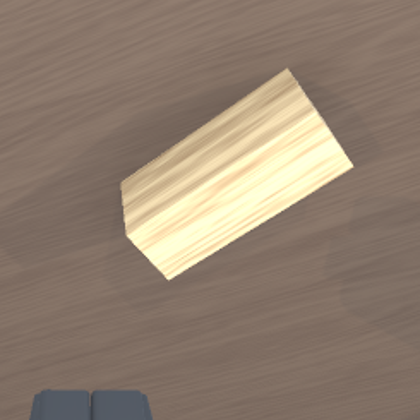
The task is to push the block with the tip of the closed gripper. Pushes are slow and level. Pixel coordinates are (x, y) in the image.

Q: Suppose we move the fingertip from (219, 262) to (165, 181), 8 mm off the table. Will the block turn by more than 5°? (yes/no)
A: yes
